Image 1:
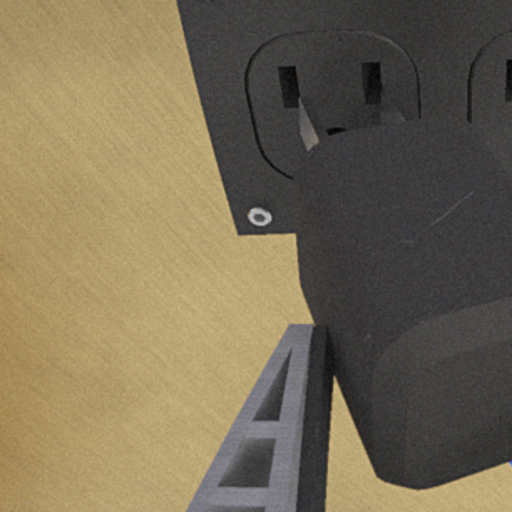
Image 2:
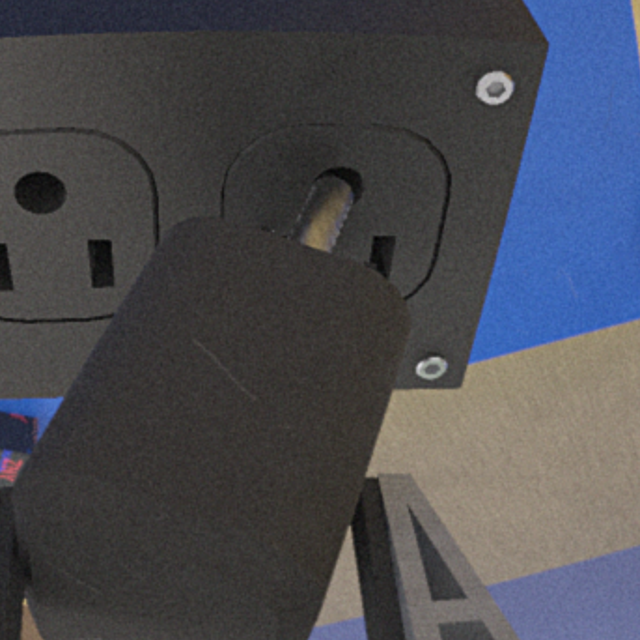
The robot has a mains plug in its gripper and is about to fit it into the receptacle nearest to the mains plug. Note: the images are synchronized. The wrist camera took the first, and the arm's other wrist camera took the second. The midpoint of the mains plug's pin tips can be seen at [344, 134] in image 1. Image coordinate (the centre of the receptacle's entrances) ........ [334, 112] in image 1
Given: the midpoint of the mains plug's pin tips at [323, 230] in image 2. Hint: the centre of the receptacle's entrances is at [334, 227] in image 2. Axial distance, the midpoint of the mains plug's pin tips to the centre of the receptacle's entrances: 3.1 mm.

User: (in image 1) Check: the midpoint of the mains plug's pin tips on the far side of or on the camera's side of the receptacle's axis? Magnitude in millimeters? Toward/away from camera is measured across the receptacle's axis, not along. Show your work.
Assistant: Image 1: tip at [344, 134], receptacle at [334, 112]
Image 2: tip at [323, 230], receptacle at [334, 227]
Let g be the gap along the axis, d the offset away from image 1's camera, and s the offset to the right in image 1
s ≈ 2.2 mm
In image 1 it looks 3.0 mm out along the axis: 0.59 g + 0.81 d - 0.01 s = 3.0
In image 2 it looks 0.1 mm out along the axis: 0.64 g - 0.68 d - 0.36 s = 0.1
Solving: g = 3.0 mm, d = 1.5 mm
Answer: 1.5 mm to the far side
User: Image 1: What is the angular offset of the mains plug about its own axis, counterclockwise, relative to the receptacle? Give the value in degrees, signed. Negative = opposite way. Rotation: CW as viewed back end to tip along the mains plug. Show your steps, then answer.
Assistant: Across its tip, its midline runs from [300, 142] to [388, 127]
Matched to the receptacle, that would run from [300, 146] to [387, 123]
So it's rolled about 7° clockwise
Answer: -7
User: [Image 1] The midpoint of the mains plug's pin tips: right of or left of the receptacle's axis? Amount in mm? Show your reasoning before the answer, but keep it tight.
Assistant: Tip at [344, 134], receptacle at [334, 112]
Gap along the axis ≈ 3.1 mm
Pushed straight in, it lands at [346, 122]
Its miss has a component of 14.0 px right
Scale that way ≈ 6.34 px/mm
Offset = 14.0 / 6.34 = 2.2 mm
Answer: 2.2 mm right
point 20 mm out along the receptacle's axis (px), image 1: [318, 198]
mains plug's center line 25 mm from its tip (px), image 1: [398, 238]
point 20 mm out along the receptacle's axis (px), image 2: [356, 347]
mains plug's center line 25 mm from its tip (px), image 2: [255, 381]
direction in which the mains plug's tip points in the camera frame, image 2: [0.30, -0.72, 0.62]
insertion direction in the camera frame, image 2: [-0.08, -0.76, 0.64]
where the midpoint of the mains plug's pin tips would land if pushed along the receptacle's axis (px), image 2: [320, 214]
